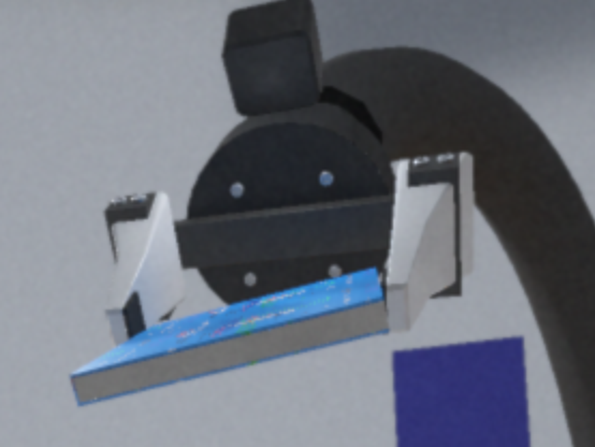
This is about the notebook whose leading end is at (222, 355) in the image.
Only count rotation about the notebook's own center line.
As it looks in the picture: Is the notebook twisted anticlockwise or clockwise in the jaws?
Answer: anticlockwise
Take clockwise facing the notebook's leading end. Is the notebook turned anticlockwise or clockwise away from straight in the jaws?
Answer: anticlockwise
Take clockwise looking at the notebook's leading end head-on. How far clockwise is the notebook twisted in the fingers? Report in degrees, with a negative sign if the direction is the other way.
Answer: -9
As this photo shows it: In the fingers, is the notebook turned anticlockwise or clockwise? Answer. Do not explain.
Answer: anticlockwise
